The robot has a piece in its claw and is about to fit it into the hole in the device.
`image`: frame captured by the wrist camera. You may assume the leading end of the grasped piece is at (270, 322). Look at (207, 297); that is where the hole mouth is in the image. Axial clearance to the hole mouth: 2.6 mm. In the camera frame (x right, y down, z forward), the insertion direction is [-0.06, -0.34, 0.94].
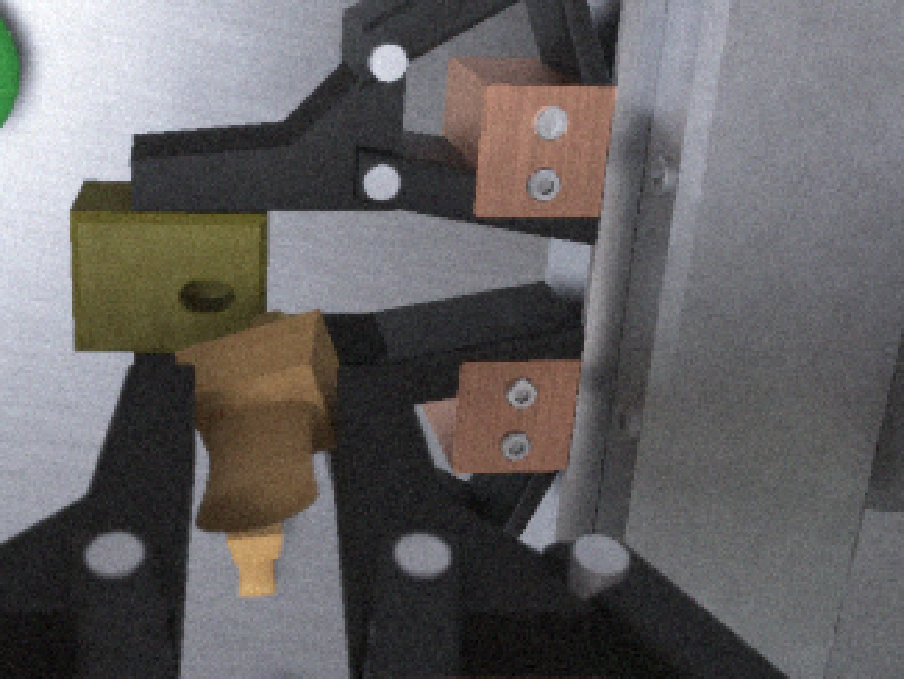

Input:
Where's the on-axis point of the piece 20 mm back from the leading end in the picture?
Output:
(264, 400)

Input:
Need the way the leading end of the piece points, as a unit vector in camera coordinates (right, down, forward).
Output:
[-0.01, -0.39, 0.92]

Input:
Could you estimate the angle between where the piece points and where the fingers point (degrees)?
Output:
8°

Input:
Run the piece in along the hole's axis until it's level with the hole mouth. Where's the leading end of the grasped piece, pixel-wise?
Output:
(269, 314)

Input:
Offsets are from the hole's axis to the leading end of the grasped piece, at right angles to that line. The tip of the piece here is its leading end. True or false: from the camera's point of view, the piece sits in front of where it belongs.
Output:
False

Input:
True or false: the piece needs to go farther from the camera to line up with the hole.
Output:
False

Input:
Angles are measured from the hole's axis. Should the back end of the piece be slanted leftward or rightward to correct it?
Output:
It should be slanted rightward.

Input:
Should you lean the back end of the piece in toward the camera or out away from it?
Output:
toward

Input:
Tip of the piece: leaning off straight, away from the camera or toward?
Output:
Toward

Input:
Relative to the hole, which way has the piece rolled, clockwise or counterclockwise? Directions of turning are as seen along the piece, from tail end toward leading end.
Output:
counterclockwise

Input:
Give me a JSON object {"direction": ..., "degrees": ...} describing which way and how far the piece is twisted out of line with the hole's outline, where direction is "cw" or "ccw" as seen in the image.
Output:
{"direction": "ccw", "degrees": 20}

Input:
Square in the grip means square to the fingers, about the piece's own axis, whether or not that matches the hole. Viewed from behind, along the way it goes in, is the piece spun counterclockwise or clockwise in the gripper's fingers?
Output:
counterclockwise

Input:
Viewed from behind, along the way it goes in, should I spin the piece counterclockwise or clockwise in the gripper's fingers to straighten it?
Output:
clockwise
